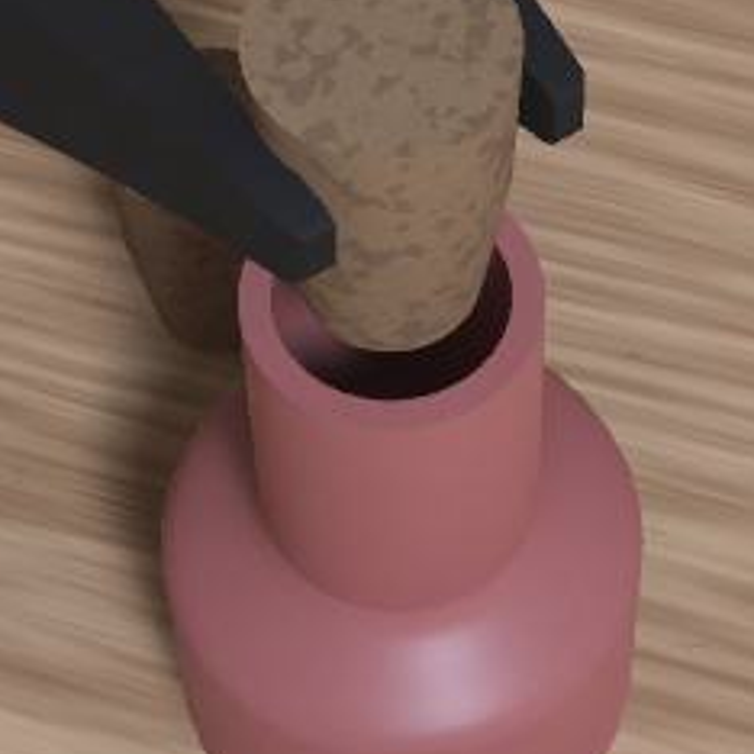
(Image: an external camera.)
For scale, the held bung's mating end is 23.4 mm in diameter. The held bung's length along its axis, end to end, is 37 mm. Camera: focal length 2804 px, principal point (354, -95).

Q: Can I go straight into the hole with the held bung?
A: Yes. It's lined up and straight, so slide it straight in.
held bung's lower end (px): (390, 272)
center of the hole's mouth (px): (391, 294)
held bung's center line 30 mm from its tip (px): (382, 86)
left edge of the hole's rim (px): (270, 299)
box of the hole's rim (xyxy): [271, 194, 512, 400]
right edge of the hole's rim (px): (512, 289)
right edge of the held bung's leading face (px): (482, 268)
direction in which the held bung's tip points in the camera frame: [0.03, 0.65, 0.76]

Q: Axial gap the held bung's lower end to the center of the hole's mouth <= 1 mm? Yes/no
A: no
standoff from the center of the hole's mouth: 4 mm
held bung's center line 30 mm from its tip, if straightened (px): (382, 86)
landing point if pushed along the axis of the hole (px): (391, 295)
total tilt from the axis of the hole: 0°
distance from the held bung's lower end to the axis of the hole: 0 mm
